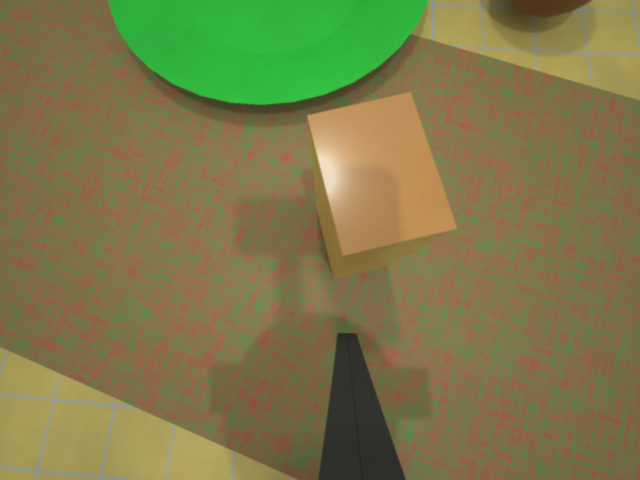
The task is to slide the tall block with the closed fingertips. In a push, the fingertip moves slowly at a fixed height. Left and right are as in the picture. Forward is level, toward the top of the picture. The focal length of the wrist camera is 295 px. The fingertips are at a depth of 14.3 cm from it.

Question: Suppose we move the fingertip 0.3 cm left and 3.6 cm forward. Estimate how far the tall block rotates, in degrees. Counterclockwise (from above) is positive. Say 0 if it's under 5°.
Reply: -8
